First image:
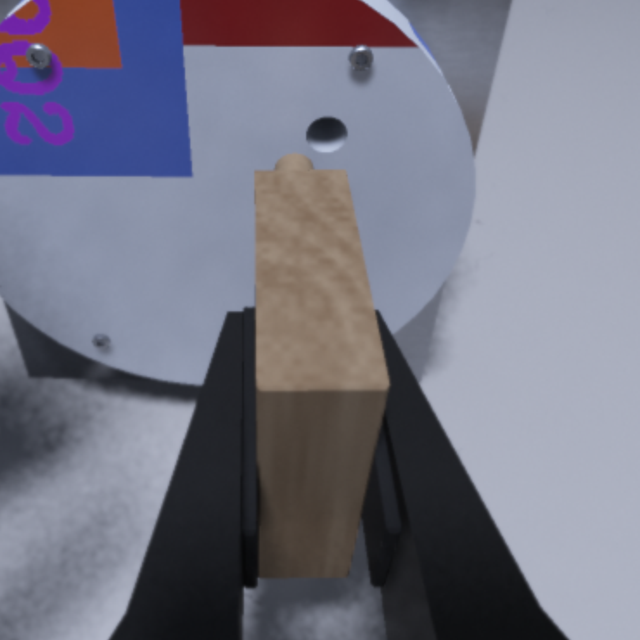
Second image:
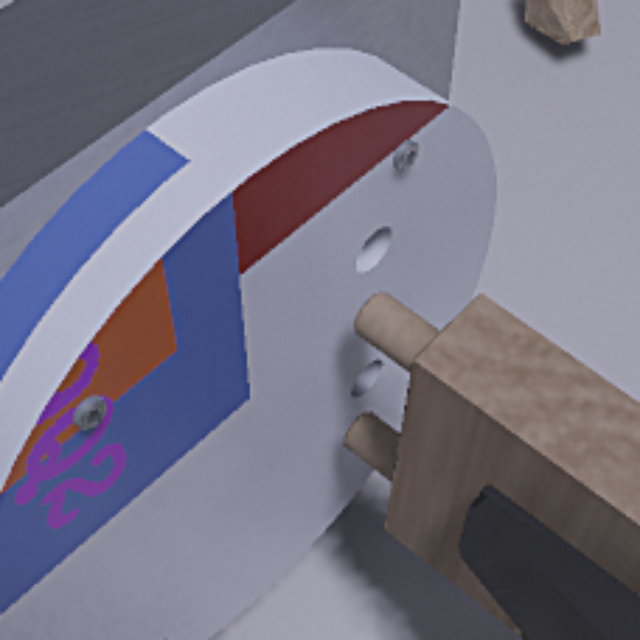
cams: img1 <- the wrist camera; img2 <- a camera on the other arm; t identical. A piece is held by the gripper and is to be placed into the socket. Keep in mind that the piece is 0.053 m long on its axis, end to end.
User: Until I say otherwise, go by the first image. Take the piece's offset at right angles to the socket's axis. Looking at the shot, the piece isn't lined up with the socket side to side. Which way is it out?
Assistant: Left
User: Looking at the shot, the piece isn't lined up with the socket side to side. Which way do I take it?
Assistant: Right
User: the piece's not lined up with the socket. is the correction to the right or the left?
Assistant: to the right
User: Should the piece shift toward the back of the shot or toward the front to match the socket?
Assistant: Toward the front
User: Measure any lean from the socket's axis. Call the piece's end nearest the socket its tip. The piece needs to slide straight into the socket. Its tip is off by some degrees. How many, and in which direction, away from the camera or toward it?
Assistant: 2 degrees, toward the camera.
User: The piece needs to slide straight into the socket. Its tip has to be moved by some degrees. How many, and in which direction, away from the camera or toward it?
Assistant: 2 degrees, away from the camera.
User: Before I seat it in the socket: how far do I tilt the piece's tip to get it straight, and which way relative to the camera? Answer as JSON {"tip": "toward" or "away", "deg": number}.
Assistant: {"tip": "away", "deg": 2}
